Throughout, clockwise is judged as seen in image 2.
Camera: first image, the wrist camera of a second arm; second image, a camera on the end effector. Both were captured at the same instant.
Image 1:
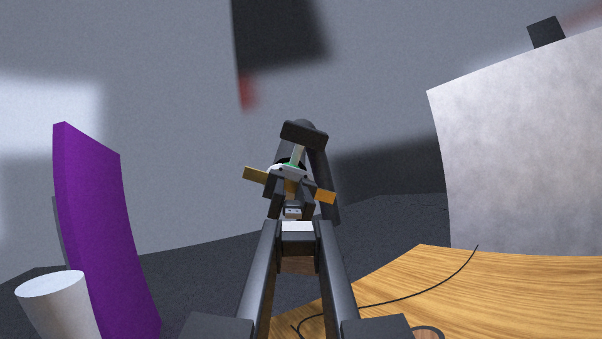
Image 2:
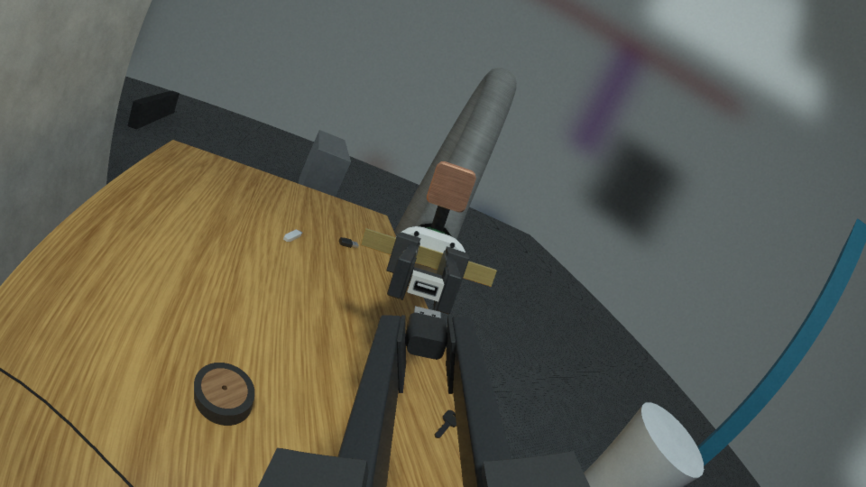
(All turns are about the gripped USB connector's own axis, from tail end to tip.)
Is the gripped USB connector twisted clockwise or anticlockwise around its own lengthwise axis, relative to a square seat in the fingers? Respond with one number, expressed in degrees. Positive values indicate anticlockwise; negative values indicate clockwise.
-14
